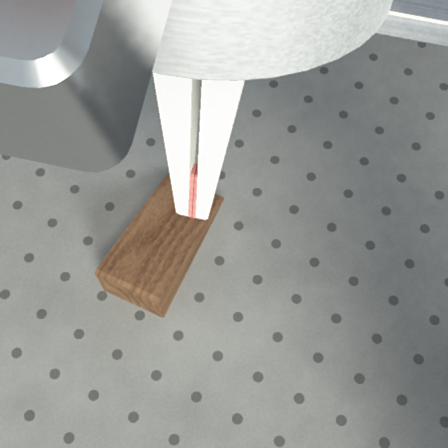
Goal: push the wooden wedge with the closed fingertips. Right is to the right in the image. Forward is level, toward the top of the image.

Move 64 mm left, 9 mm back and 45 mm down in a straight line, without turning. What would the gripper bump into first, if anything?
Nothing
